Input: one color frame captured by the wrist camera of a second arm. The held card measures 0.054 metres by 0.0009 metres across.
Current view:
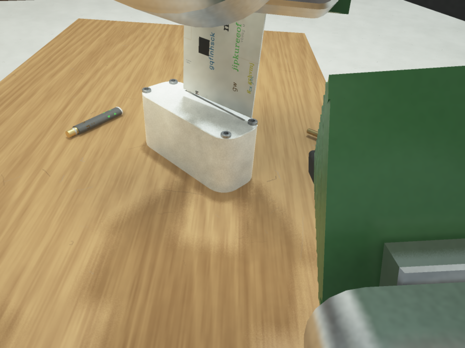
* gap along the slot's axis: 4.0 mm
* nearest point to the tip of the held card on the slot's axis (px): (213, 98)
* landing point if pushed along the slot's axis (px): (215, 108)
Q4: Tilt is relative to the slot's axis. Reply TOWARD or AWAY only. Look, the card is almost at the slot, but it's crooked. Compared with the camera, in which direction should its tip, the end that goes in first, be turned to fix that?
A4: TOWARD
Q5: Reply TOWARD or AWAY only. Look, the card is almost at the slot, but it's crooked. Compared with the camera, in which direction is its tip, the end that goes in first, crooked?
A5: AWAY
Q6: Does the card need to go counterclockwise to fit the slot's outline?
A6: No
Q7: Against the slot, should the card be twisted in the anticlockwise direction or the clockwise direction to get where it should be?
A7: clockwise
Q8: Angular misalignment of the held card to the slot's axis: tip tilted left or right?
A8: left
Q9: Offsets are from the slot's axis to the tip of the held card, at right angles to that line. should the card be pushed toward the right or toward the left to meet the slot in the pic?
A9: toward the left
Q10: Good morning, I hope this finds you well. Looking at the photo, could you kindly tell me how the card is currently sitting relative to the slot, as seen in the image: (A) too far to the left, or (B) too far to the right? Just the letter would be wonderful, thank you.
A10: B
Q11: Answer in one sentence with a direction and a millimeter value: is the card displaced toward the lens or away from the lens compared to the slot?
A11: It is displaced 5.5 mm toward the lens.
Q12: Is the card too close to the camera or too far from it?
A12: Too close
